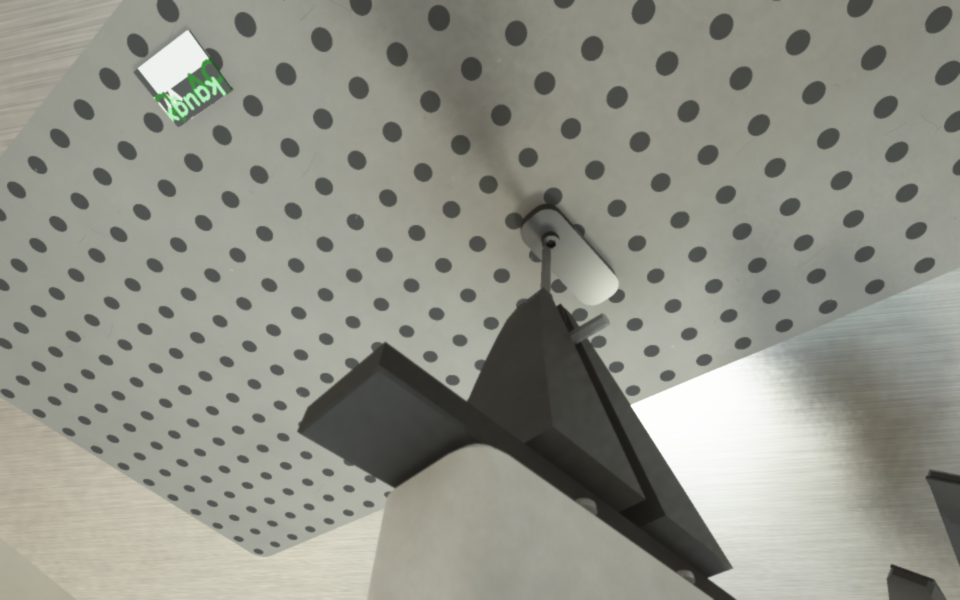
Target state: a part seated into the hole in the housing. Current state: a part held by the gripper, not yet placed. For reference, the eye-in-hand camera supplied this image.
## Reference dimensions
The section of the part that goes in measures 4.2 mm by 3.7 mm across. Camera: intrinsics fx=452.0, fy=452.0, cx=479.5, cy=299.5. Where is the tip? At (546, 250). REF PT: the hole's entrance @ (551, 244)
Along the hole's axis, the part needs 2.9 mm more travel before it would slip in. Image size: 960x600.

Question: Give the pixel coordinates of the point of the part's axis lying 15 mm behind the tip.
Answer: (546, 268)
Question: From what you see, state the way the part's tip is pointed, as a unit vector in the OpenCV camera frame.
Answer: [0.13, -0.58, 0.80]
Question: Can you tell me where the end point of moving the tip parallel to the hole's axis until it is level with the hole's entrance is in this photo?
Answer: (546, 247)
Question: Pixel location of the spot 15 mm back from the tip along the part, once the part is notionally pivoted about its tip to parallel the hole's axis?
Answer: (549, 265)
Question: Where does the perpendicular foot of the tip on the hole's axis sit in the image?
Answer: (551, 246)
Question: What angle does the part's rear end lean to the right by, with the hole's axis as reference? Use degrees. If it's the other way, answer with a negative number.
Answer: -5
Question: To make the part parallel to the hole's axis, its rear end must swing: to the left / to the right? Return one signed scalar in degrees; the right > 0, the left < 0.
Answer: 5
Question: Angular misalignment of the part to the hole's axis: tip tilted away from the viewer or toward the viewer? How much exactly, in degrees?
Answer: 3° toward
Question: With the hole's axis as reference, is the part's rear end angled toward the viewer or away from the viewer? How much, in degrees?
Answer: 3° away
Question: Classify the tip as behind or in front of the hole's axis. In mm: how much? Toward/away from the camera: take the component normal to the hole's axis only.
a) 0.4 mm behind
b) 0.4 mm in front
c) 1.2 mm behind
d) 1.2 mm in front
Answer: c
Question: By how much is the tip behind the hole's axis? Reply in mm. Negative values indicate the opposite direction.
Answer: 1.2
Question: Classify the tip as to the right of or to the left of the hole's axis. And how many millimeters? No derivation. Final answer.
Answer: 2.4 mm left
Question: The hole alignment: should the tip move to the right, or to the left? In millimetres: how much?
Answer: 2.4 mm right
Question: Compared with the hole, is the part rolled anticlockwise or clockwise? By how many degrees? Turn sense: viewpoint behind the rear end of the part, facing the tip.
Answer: Can't tell exactly from this view: somewhere between 19° clockwise and 9° anticlockwise. I'd look again from closer, or from another side.
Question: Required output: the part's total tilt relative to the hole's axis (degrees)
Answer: 6
